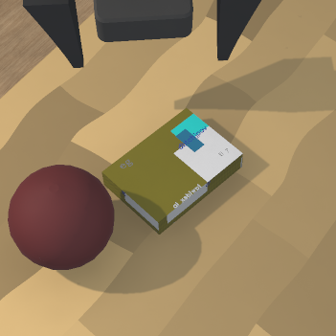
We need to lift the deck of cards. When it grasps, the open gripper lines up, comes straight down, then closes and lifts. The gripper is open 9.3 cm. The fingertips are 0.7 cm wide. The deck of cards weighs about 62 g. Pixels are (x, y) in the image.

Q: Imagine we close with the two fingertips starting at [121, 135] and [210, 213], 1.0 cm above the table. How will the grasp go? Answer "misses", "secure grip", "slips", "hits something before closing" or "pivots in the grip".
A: secure grip
